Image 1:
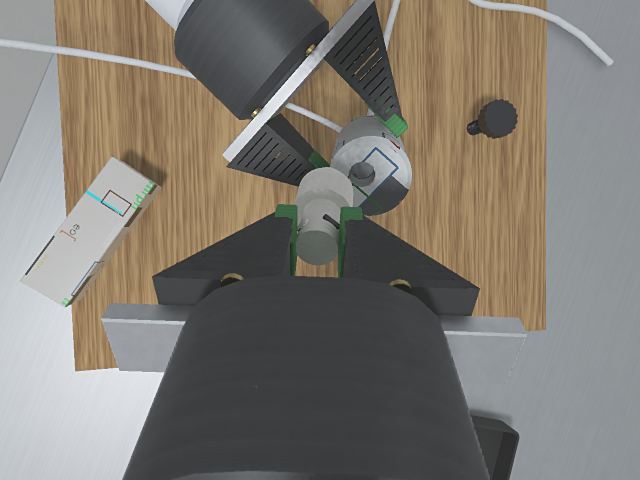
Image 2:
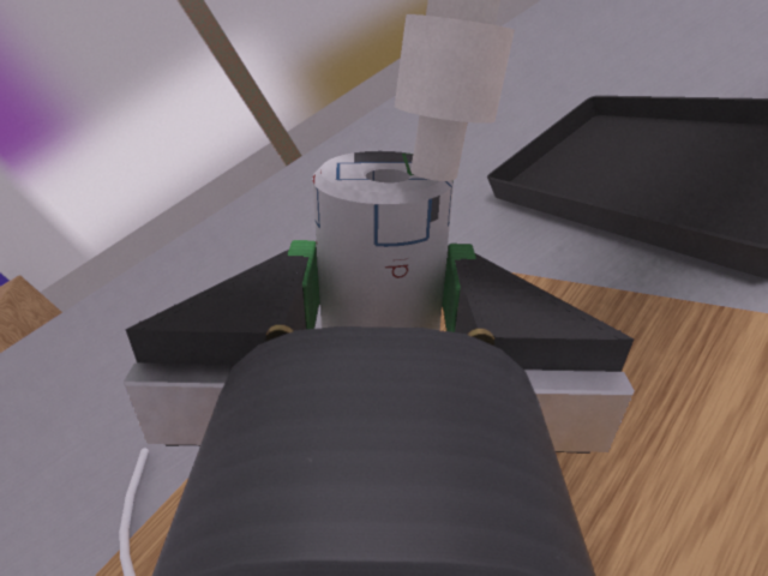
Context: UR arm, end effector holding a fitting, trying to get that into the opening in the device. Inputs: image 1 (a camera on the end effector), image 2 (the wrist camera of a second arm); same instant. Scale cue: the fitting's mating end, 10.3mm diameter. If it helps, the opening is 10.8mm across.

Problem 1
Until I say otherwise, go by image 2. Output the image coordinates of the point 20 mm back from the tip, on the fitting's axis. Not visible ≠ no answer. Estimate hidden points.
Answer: (450, 78)

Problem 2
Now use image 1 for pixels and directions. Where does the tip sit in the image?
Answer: (328, 177)

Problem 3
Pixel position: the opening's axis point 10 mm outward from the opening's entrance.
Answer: (362, 182)

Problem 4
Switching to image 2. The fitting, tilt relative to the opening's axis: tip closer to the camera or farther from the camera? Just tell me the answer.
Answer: Closer

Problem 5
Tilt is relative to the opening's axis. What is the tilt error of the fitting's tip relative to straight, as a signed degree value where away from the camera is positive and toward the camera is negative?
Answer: -6°

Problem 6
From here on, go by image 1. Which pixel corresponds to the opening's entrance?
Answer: (362, 174)

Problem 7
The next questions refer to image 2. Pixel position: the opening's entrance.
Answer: (387, 174)

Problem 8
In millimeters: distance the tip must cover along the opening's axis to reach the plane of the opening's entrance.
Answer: 3.3 mm

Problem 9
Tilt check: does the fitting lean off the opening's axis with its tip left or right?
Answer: Left

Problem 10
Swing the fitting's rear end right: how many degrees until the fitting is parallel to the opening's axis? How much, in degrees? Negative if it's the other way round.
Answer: -6

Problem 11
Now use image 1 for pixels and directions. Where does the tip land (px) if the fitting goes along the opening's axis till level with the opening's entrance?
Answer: (328, 175)

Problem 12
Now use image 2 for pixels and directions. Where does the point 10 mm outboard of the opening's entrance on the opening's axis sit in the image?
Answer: (388, 132)

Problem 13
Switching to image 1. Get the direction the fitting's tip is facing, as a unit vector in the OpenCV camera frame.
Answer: [0.09, -0.56, 0.82]

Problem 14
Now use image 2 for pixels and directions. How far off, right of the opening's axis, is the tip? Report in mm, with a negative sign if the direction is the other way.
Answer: 10.6

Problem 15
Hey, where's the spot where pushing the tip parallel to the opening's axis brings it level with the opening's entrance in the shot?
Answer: (432, 189)

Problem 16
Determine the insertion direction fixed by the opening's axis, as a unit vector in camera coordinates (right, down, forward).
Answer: [-0.02, 0.85, 0.53]

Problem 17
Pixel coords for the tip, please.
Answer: (433, 175)

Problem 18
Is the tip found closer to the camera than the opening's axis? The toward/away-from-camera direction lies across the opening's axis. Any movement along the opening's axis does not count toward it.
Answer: Yes

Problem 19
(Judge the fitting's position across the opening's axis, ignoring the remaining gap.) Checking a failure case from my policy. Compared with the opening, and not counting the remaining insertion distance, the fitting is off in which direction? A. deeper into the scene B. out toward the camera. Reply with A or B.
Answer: B

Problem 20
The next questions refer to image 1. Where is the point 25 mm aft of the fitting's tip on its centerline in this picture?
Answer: (323, 208)

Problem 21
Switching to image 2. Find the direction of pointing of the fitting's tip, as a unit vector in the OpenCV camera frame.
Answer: [-0.13, 0.89, 0.44]

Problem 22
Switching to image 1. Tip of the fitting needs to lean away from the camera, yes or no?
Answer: Yes

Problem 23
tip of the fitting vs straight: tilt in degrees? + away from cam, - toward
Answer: -9°
